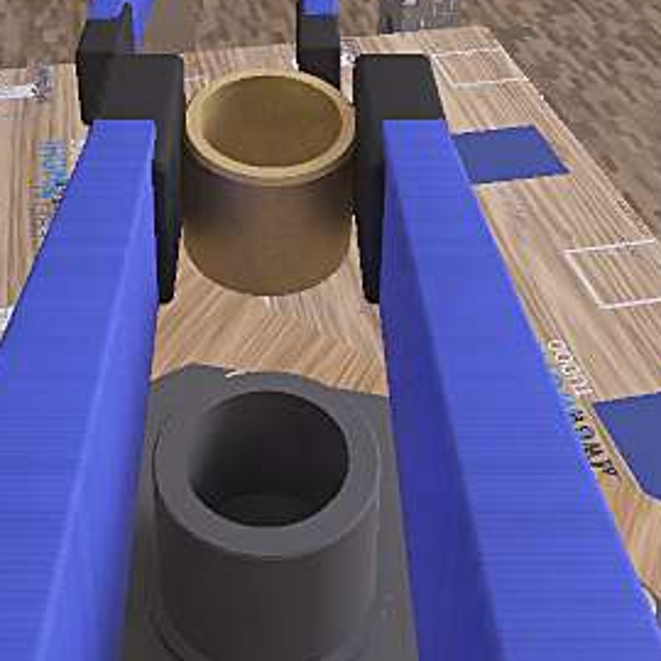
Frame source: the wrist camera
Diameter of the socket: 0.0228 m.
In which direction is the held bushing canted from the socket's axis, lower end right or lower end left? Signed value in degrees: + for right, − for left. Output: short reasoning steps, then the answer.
Lower end at (266,230)
10 mm back along its center line: (268,166)
If it were straight, that would be at (266,159)
The difference has a component of 2.3 px right
At about 8.73 px/mm, that's 2.3 / 8.73 = 0.3 mm
Its tail end leans asin(0.3 / 10) = 2° that way, so its lower end points left
Final answer: -2

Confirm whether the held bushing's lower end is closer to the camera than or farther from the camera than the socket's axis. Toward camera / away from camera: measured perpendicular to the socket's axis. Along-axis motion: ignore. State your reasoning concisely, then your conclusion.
Lower end at (266,230), socket at (266,454)
Gap along the axis ≈ 41.4 mm
Pushed straight in, it lands at (266,485)
Its miss has a component of 30.5 px closer to the camera
Scale that way ≈ 6.18 px/mm
Offset = 30.5 / 6.18 = 4.9 mm
Final answer: closer

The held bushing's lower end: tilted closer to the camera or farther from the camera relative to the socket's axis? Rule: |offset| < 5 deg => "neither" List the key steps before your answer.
If it were straight, the held bushing would be seen about 52° from end-on
It's seen about 45° from end-on
Its tail end leans 52 - 45 = 7° closer to the camera, so its lower end points farther from the camera
Final answer: farther
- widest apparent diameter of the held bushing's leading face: 168 px
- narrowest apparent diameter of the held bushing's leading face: 123 px
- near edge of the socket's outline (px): (266,527)
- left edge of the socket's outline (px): (183,454)
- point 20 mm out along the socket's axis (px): (266,341)
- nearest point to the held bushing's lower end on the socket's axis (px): (266,205)
